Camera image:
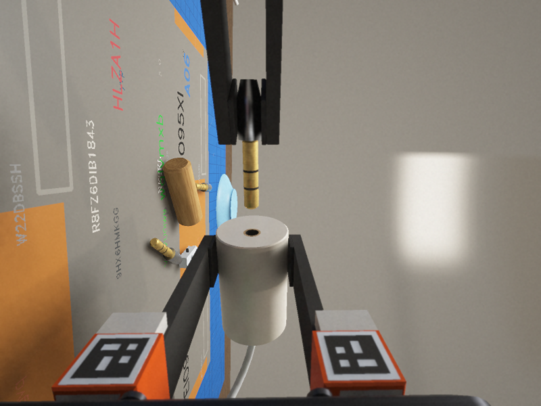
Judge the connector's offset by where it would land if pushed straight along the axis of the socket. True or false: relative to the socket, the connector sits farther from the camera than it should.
False
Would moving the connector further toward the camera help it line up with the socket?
No
